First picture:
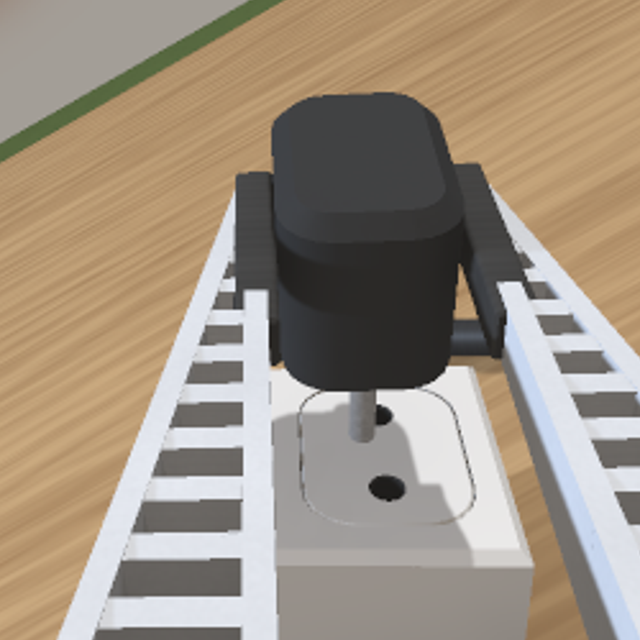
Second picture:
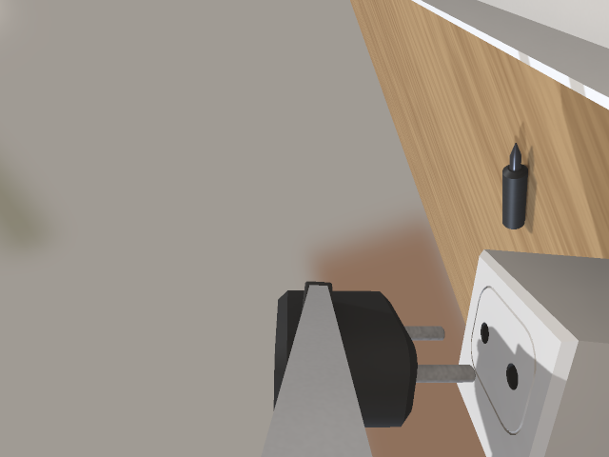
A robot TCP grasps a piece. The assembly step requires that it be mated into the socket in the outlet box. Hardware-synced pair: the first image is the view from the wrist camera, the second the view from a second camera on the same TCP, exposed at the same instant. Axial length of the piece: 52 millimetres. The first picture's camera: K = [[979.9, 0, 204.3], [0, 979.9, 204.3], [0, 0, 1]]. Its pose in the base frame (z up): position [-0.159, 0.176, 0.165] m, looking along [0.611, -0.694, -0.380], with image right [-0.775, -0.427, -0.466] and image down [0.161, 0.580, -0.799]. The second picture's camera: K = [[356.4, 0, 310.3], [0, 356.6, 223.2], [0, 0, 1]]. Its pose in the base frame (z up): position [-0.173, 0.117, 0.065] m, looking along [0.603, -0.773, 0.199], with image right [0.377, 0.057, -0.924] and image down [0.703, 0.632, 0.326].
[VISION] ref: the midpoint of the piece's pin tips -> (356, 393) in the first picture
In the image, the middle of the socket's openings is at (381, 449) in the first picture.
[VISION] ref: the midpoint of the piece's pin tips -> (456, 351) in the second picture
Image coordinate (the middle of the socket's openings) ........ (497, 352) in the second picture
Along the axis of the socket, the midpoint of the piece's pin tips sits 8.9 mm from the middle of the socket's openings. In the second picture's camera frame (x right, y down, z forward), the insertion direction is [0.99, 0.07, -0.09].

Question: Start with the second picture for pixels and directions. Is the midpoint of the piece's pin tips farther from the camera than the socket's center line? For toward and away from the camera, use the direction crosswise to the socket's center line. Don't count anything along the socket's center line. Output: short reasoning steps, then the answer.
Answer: The second picture: tip at (456, 351), socket at (497, 352)
The first picture: tip at (356, 393), socket at (381, 449)
Let g be the gap along the axis, d the offset away from the second picture's camera, and s the offset downward in the second picture
s ≈ 0.8 mm
In the second picture it looks 10.6 mm out along the axis: 0.92 g + 0.38 d = 10.6
In the first picture it looks -4.7 mm across the axis (right is positive): -0.65 d - 0.76 s = -4.7
Solving: g = 8.9 mm, d = 6.3 mm
Answer: yes
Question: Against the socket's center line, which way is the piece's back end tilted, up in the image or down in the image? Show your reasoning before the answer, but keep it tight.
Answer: Tip at (456, 351)
50 mm back along its center line: (284, 351)
If it were straight, that would be at (287, 334)
The difference has a component of 17.1 px down in the image
At about 3.6 px/mm, that's 17.1 / 3.6 = 4.8 mm
Its back end leans asin(4.8 / 50) = 6° that way, so its tip points up in the image
Answer: down
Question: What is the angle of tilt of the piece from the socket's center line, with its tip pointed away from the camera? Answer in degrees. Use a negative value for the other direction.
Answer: 8
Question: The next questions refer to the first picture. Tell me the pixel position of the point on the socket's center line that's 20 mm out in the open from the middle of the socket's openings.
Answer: (383, 357)
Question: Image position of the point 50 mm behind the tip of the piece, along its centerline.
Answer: (361, 160)
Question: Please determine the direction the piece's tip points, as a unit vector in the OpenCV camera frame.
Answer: [0.08, 0.80, 0.59]
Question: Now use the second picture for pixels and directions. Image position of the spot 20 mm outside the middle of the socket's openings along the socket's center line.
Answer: (422, 344)
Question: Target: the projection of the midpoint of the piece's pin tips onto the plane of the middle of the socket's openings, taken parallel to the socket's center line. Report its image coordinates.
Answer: (488, 354)
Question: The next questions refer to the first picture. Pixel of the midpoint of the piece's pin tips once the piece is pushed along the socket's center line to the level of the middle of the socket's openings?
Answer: (356, 432)
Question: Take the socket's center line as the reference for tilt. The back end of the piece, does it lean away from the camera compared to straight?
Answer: No
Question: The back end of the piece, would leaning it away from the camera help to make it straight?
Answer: Yes
